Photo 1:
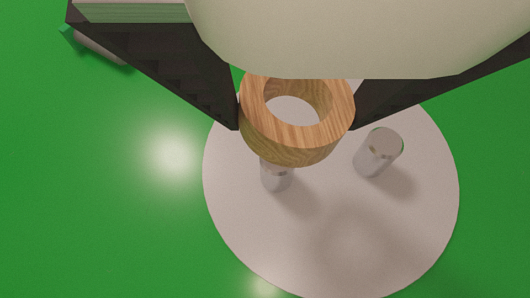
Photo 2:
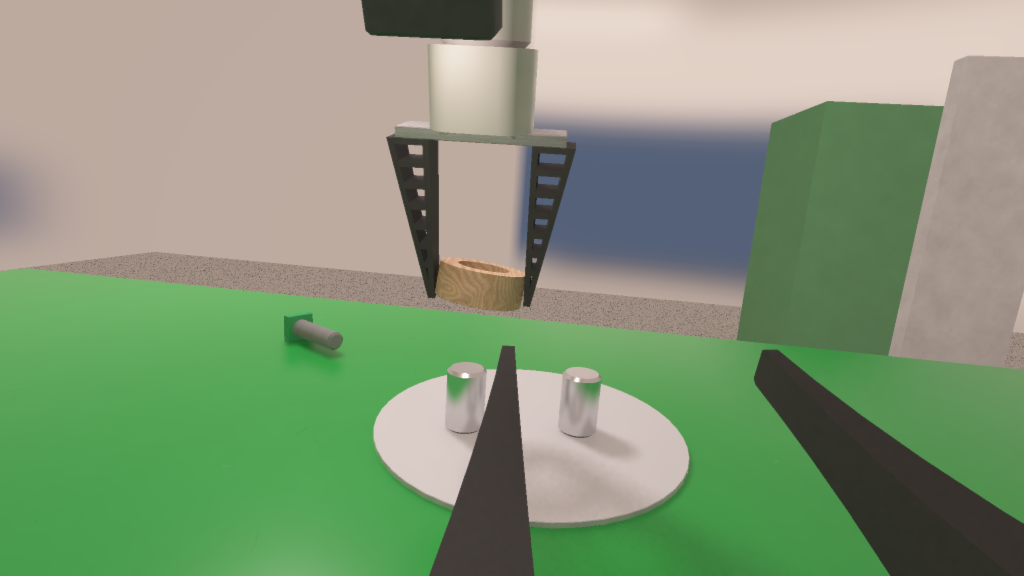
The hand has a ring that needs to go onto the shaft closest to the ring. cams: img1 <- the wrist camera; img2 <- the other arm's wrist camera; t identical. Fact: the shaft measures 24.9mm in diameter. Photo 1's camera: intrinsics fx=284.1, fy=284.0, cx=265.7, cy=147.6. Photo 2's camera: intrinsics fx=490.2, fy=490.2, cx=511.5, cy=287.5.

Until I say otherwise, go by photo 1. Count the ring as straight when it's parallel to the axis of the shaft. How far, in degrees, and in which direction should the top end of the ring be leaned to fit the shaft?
6.5° to the left
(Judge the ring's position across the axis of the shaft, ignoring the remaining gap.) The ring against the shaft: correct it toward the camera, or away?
toward the camera
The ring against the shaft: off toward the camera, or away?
away
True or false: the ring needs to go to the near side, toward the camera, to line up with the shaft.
True
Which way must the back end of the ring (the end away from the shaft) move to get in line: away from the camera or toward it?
Toward it
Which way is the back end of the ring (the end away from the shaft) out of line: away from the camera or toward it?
Away from the camera
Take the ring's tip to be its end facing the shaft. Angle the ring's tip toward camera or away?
away
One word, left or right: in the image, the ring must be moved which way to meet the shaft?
left
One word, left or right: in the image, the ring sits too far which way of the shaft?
right
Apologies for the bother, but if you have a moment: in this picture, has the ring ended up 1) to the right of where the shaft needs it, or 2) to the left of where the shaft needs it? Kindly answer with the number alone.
1
